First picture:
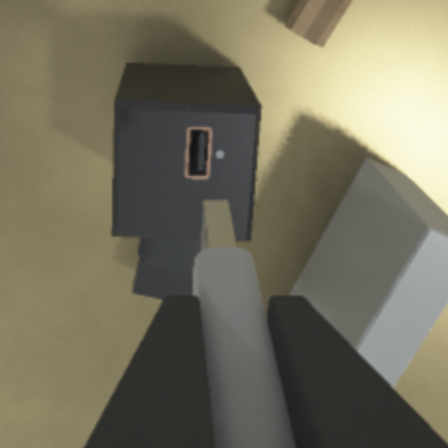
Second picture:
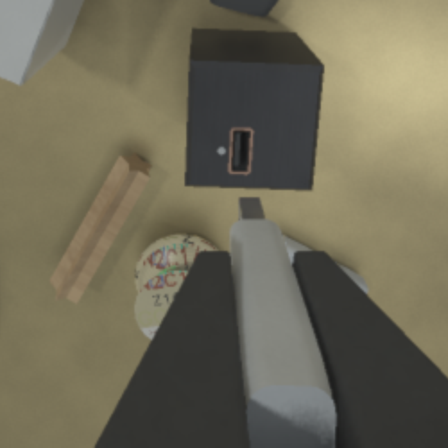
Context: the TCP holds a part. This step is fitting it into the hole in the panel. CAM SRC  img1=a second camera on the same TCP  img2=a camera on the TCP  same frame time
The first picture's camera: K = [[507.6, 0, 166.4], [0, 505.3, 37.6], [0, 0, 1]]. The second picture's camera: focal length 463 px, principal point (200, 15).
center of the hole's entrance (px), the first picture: (198, 153)
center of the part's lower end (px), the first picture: (214, 225)
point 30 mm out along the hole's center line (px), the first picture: (208, 220)
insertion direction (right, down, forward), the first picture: [0.00, -0.20, 0.98]
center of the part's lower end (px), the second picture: (249, 225)
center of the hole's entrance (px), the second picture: (240, 151)
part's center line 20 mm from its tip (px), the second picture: (259, 283)
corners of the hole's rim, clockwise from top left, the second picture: (233, 129), (250, 130), (248, 172), (230, 171)
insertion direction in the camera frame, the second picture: [0.00, -0.20, 0.98]
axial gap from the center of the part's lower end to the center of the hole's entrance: 31.7 mm
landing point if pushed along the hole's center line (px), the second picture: (237, 151)
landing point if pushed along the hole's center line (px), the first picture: (202, 153)
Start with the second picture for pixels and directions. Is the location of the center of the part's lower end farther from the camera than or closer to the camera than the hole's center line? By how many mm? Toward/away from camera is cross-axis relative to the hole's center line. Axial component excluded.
0.2 mm closer
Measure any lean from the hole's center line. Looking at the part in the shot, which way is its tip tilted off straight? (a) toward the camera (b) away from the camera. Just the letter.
b
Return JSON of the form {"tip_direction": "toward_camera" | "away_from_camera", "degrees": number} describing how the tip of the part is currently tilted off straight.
{"tip_direction": "away_from_camera", "degrees": 11}
